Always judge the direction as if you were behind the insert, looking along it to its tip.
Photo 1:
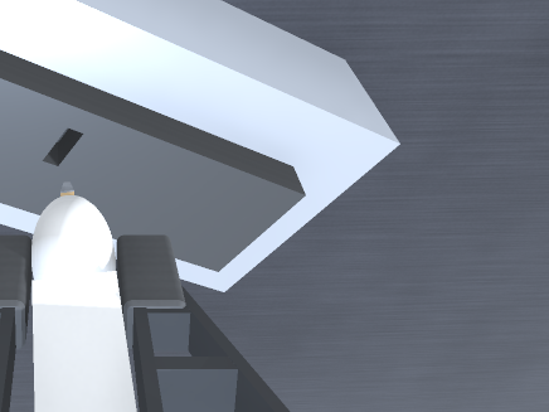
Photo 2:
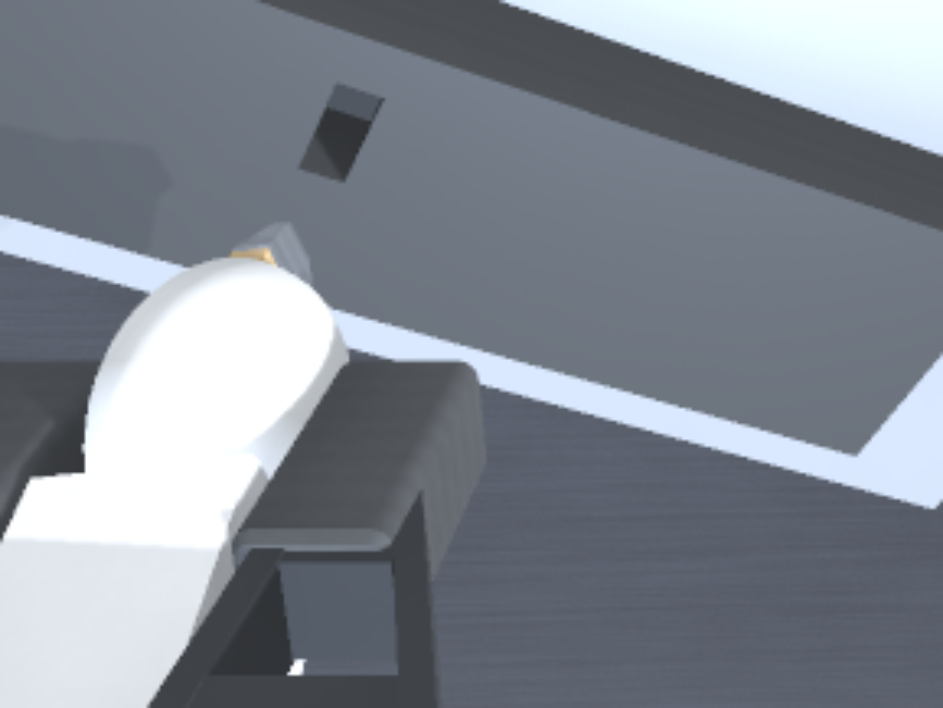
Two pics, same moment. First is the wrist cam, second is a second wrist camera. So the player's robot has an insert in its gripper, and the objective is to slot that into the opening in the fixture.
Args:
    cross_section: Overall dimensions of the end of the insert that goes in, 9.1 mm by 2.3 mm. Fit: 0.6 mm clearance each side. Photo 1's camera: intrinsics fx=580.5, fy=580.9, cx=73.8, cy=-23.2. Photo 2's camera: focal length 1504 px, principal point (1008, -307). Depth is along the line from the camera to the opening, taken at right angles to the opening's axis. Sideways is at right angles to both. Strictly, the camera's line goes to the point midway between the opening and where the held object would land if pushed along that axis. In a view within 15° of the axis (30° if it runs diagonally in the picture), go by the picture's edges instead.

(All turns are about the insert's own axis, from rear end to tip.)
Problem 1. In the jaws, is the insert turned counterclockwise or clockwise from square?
counterclockwise
